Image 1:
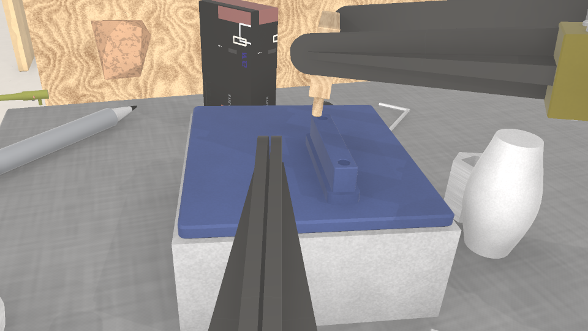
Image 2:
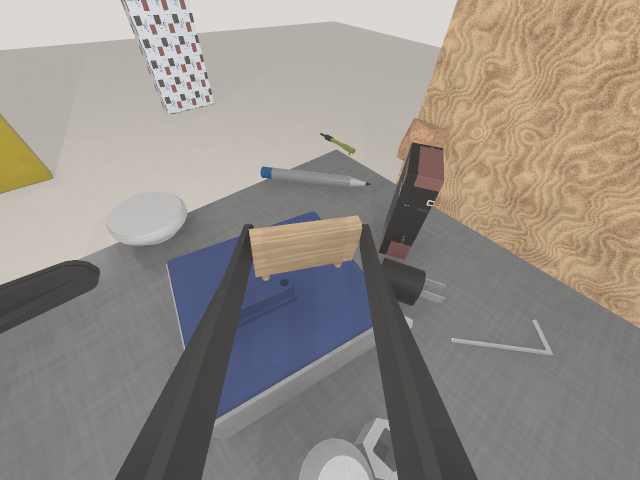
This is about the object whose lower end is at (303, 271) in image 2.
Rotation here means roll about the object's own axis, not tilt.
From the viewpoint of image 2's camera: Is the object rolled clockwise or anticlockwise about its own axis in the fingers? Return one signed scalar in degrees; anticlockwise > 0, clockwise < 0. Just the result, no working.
16

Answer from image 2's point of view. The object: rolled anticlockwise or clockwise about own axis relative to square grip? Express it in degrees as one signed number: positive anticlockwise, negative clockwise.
16

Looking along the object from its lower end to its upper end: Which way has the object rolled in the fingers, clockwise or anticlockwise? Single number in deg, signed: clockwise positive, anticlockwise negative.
16

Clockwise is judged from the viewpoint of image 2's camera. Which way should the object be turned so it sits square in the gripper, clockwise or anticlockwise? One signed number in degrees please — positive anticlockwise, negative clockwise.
-16
